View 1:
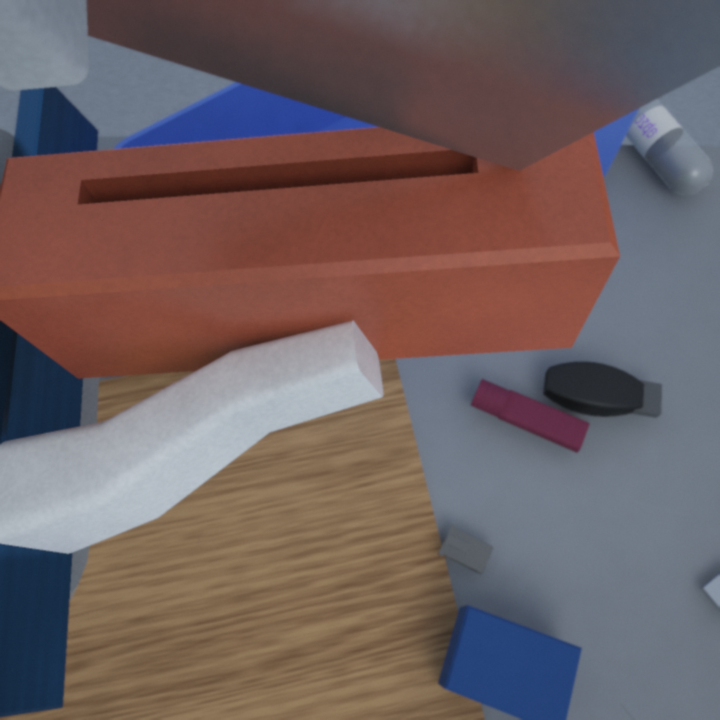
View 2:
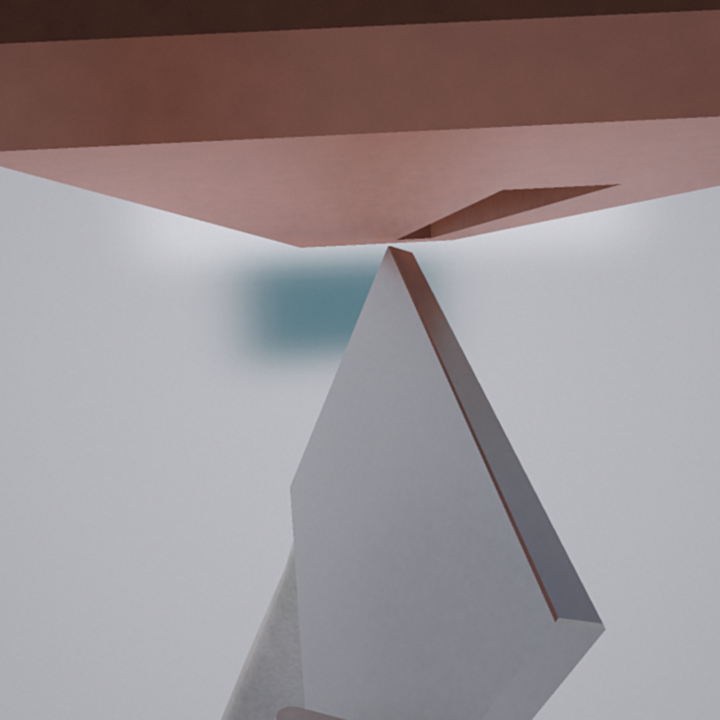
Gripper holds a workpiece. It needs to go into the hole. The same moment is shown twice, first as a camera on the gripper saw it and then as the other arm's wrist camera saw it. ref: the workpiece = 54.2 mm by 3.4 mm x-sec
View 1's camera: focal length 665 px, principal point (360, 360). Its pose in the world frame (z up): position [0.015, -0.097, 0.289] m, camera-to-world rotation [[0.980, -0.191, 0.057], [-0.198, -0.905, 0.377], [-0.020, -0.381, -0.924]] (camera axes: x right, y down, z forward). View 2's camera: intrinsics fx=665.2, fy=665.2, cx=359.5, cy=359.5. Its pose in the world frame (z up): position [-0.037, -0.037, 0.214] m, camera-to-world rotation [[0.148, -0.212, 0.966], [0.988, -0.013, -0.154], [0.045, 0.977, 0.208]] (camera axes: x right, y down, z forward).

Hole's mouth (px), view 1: (274, 176)
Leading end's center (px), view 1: (323, 95)
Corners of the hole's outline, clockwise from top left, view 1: (81, 180), (475, 147), (478, 172), (77, 204)
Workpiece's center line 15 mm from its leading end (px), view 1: (359, 38)
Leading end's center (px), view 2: (457, 365)
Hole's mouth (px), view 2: (447, 227)
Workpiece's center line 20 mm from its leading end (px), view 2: (378, 521)
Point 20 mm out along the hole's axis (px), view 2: (454, 482)
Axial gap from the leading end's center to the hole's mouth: 11.9 mm
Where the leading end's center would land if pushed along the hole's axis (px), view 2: (453, 231)
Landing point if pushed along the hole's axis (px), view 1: (335, 160)

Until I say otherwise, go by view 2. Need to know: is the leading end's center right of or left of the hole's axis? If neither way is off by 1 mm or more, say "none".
none

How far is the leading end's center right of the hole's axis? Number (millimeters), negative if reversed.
0.5

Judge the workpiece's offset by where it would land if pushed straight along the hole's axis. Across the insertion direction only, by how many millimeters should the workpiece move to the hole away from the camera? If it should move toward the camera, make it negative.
-8.6 mm

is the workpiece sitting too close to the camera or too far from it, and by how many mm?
too far from the camera, 8.6 mm

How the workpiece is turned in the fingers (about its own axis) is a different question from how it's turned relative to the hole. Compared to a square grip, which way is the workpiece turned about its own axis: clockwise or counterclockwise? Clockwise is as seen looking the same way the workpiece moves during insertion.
Clockwise

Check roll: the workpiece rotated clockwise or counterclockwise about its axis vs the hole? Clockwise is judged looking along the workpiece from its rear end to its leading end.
Clockwise

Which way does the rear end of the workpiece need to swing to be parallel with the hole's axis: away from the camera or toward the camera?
Toward

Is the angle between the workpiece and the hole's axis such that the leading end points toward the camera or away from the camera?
Toward

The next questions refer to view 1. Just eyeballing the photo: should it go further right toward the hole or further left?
It should go further left.

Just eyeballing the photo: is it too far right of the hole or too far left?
It's too far right.
